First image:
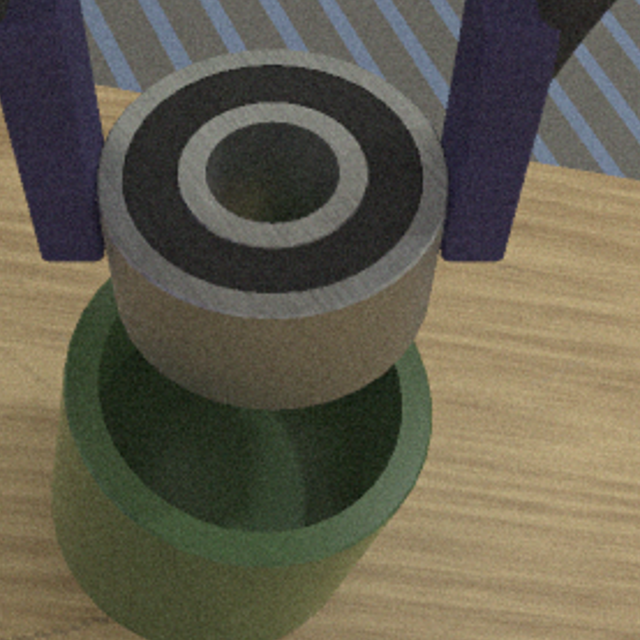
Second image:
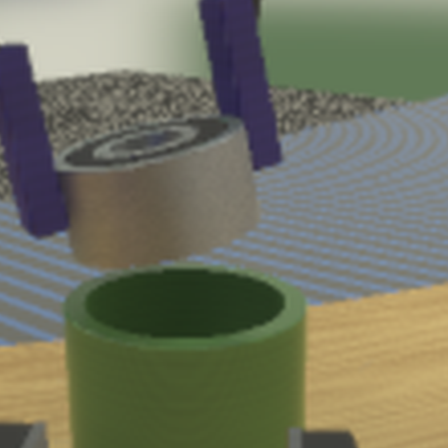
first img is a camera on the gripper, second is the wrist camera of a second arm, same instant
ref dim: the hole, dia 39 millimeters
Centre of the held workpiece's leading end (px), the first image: [272, 272]
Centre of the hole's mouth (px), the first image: [253, 385]
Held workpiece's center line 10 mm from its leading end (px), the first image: [272, 220]
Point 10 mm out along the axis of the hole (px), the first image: [269, 346]
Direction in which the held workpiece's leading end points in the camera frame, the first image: [0.00, 0.56, 0.83]
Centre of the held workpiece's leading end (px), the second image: [166, 230]
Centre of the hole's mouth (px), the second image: [184, 300]
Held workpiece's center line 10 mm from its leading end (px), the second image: [155, 183]
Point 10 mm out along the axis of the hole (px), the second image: [184, 251]
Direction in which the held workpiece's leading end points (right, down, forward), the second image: [0.19, 0.96, 0.19]
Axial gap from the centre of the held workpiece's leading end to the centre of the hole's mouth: 11.4 mm
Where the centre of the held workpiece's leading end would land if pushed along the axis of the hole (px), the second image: [166, 285]
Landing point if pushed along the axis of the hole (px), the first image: [255, 319]
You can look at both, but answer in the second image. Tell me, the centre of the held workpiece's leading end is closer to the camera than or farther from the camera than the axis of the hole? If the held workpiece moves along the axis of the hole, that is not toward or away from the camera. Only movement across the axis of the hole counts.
Farther
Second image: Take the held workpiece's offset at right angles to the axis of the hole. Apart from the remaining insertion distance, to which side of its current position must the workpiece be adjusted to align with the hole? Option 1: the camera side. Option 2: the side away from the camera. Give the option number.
1
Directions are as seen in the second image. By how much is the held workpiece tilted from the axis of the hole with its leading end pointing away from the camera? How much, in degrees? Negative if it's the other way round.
1.3
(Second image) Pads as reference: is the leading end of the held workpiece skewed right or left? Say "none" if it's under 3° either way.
none
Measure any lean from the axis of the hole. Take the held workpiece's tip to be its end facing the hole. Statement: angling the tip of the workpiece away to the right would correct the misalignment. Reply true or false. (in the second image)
false
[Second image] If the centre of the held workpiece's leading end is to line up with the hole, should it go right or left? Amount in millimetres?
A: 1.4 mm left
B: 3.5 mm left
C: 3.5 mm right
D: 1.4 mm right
C
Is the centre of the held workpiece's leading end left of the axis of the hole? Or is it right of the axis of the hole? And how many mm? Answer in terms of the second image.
3.5 mm left
